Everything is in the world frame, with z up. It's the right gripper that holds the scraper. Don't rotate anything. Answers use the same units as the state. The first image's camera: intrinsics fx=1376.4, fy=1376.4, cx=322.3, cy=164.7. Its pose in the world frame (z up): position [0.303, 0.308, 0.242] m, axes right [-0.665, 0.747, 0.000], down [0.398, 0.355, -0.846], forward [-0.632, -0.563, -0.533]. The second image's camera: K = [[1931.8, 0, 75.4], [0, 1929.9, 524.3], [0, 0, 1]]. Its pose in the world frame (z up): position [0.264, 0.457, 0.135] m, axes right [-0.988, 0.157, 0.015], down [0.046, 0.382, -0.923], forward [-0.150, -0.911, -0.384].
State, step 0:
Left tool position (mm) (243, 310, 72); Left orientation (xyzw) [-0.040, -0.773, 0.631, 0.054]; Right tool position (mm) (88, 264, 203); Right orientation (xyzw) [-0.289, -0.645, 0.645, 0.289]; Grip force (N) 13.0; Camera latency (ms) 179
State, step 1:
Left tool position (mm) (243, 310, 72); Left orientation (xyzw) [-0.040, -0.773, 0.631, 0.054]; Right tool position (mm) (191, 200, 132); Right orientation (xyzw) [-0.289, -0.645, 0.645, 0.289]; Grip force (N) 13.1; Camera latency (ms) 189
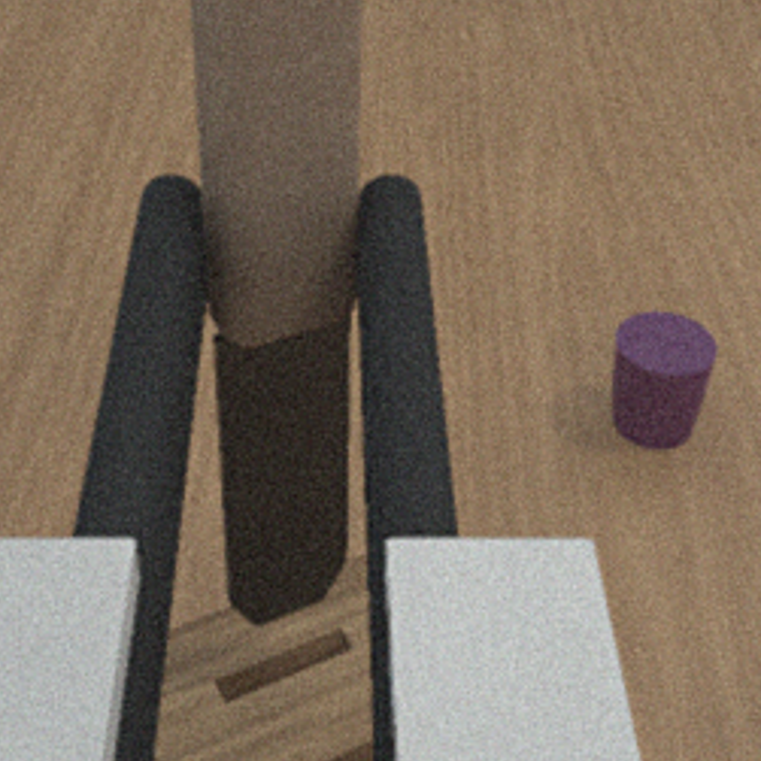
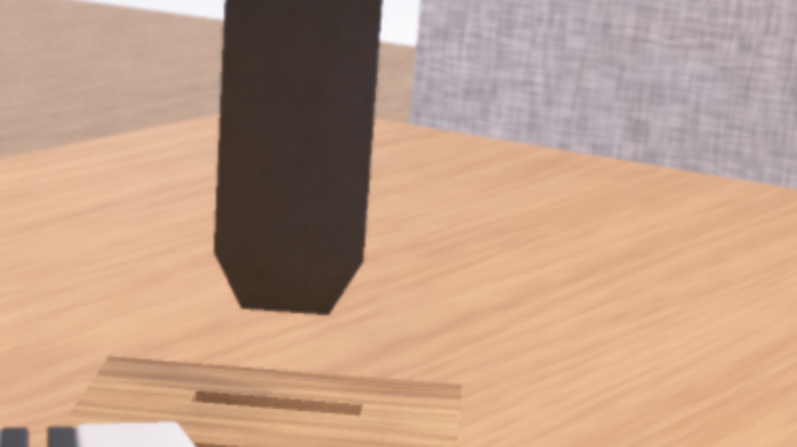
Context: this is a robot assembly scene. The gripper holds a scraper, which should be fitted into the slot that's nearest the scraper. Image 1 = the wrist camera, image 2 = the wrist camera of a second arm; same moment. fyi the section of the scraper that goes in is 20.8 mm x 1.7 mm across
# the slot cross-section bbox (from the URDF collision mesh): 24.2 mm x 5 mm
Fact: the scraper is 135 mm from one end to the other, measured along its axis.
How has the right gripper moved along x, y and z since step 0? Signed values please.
(103, -64, -71)
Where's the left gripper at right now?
(243, 310, 72)
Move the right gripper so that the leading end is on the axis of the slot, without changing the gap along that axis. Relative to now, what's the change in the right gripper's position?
(0, -1, 0)
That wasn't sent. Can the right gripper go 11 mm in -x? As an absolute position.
(180, 200, 132)
